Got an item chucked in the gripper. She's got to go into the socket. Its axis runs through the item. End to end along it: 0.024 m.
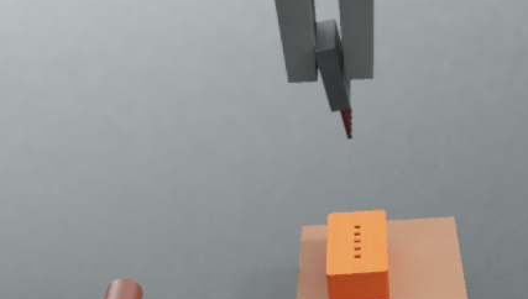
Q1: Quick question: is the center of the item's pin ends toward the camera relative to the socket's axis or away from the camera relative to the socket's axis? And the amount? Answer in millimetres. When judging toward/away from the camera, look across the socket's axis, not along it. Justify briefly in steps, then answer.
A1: Bottom at (350, 124), socket at (357, 241)
Gap along the axis ≈ 33.5 mm
Pushed straight in, it lands at (358, 243)
Its miss has a component of 2.3 px toward the camera
Scale that way ≈ 2.1 px/mm
Offset = 2.3 / 2.1 = 1.1 mm
So: 1.1 mm toward
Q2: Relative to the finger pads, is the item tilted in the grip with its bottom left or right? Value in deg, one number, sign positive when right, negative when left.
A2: 10
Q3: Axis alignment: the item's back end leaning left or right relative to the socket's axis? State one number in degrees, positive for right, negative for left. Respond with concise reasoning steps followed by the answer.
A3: Bottom at (350, 124)
20 mm back along its center line: (328, 48)
If it were straight, that would be at (344, 47)
The difference has a component of 15.6 px left
At about 4.39 px/mm, that's 15.6 / 4.39 = 3.6 mm
Its back end leans asin(3.6 / 20) = 10° that way, so its bottom points right
So: -10
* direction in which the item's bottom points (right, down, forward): [0.18, 0.86, 0.47]
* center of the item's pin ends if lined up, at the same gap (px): (348, 123)
